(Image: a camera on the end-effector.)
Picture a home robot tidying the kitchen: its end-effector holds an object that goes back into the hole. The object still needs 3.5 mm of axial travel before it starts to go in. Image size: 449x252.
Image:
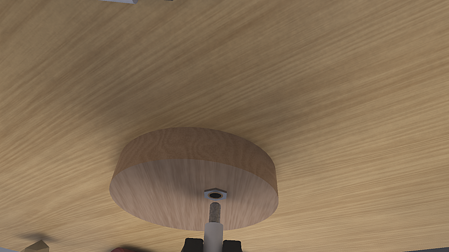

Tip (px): (215, 203)
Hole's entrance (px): (215, 195)
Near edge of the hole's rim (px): (215, 192)
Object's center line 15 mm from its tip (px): (213, 233)
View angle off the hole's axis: 65°
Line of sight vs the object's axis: 67°
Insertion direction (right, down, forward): [0.04, -0.77, 0.64]
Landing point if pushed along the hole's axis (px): (215, 197)
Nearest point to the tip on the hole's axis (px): (214, 201)
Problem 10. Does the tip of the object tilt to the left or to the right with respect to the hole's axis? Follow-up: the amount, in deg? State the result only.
0°
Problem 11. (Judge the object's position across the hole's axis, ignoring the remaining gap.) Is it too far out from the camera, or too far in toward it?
Too far out from the camera, 2.2 mm.
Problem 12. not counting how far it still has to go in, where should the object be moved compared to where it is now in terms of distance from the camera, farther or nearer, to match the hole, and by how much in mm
nearer, 2.2 mm
